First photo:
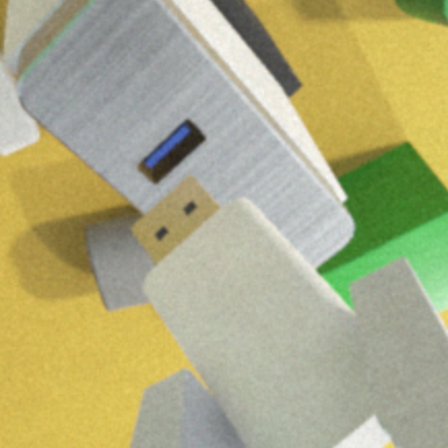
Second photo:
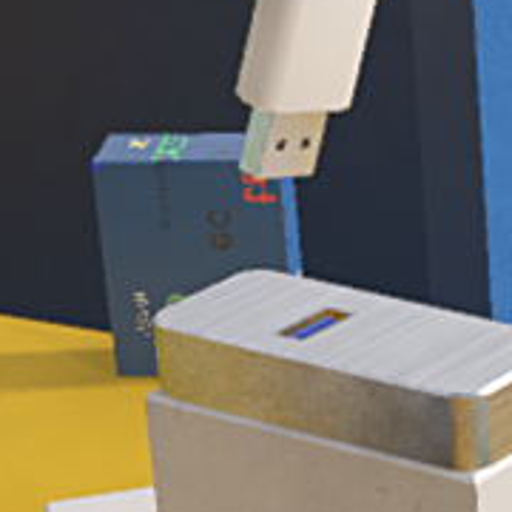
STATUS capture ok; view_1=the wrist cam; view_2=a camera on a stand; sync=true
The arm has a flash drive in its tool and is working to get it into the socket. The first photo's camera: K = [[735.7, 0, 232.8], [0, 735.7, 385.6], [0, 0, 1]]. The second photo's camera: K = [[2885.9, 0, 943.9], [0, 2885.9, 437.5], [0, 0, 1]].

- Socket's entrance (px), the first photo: (171, 152)
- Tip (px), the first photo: (167, 209)
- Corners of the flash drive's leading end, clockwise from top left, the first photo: (128, 227), (190, 171), (206, 190), (145, 244)
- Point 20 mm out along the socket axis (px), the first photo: (187, 210)
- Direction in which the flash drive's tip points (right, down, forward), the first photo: [-0.46, -0.66, 0.59]
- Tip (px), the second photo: (275, 171)
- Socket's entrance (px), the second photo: (314, 324)
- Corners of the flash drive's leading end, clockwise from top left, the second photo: (238, 168), (293, 163), (312, 174), (257, 180)
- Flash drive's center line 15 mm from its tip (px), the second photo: (296, 84)
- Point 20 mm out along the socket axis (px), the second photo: (304, 207)
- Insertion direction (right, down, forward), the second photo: [-0.01, 0.91, 0.41]
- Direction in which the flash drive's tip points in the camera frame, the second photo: [-0.30, 0.89, 0.35]
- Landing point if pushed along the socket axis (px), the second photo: (289, 319)
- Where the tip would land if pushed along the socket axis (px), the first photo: (149, 134)
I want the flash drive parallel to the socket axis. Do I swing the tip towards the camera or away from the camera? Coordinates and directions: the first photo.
Away
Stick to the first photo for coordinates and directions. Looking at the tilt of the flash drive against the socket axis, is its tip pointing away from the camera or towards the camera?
Towards
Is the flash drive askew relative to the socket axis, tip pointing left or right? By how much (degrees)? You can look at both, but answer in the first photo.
15.7° left
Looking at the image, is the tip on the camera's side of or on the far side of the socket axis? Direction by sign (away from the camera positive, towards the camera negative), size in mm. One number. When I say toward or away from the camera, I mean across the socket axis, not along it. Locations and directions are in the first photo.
-4
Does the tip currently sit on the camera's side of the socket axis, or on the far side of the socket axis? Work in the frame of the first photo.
Camera's side
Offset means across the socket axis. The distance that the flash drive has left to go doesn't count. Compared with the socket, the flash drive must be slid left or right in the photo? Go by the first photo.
Right
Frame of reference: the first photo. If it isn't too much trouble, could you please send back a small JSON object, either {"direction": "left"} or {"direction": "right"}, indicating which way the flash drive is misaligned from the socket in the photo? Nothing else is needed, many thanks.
{"direction": "left"}
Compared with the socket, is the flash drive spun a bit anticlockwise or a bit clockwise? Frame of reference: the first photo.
clockwise
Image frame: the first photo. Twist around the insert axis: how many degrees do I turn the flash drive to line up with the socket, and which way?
7.2°, counterclockwise
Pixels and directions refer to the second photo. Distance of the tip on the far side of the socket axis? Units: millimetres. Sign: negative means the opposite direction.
+3
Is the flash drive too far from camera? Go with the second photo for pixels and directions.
Yes
